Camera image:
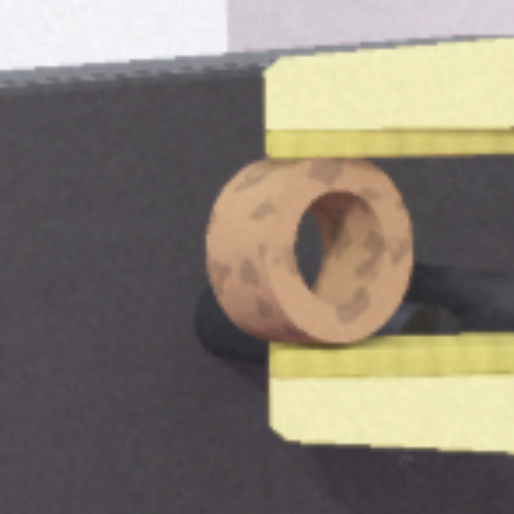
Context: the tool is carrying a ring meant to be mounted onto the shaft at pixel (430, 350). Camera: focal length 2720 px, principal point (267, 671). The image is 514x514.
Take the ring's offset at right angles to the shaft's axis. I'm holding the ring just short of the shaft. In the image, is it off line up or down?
up
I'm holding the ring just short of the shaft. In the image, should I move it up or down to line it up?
down
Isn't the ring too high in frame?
Yes
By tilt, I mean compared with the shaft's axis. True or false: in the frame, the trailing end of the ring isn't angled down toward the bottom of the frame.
True
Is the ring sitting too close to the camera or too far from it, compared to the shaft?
Too close
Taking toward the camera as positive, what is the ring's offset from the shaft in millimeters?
19.6 mm
